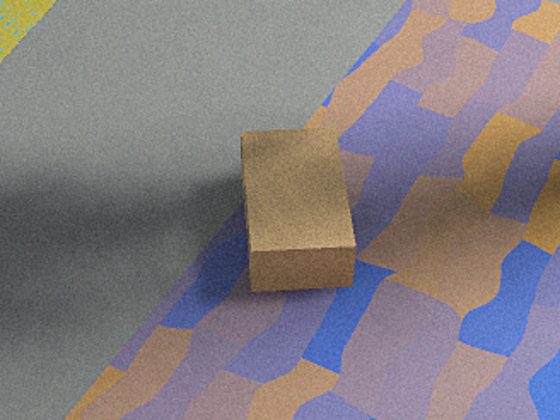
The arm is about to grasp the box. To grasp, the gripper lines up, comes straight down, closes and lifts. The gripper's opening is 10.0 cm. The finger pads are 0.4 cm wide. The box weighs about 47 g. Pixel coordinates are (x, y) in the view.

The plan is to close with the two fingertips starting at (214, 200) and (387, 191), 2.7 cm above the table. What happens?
It's held firmly, and lifts cleanly.
